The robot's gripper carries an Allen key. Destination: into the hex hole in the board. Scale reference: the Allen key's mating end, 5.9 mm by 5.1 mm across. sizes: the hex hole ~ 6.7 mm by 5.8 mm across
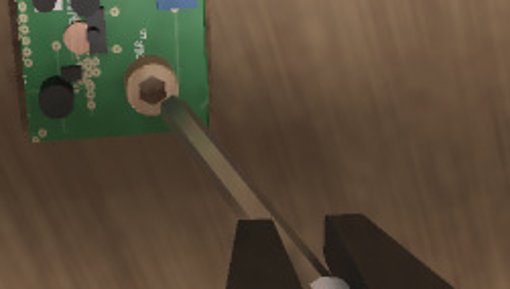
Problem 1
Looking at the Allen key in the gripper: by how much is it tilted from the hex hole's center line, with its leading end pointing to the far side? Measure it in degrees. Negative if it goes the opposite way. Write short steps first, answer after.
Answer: Leading end at [172, 107]
50 mm back along its center line: [261, 219]
If it were straight, that would be at [200, 203]
The difference has a component of 34.6 px to the far side
At about 5.58 px/mm, that's 34.6 / 5.58 = 6.2 mm
Its rear end leans asin(6.2 / 50) = 7° that way, so its leading end points to the near side
So: -7
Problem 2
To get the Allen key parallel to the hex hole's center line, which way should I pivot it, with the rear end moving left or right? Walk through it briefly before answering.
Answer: Leading end at [172, 107]
50 mm back along its center line: [261, 219]
If it were straight, that would be at [200, 203]
The difference has a component of 56.1 px right
At about 6.17 px/mm, that's 56.1 / 6.17 = 9.1 mm
Its rear end leans asin(9.1 / 50) = 10° that way, so its leading end points left
So: left
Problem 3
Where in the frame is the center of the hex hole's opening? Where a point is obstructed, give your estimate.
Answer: [152, 90]
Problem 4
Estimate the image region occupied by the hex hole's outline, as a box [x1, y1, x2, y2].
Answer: [138, 76, 166, 104]
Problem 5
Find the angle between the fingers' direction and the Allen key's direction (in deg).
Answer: 13 degrees
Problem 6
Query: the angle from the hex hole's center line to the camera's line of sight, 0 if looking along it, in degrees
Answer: 18 degrees
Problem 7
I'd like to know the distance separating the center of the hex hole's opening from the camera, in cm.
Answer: 22.7 cm
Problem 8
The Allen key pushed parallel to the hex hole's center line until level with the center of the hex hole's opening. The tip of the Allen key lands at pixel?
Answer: [167, 90]
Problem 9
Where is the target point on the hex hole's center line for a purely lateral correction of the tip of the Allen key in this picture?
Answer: [156, 107]
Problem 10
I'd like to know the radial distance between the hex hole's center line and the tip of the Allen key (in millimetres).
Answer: 3.2 mm
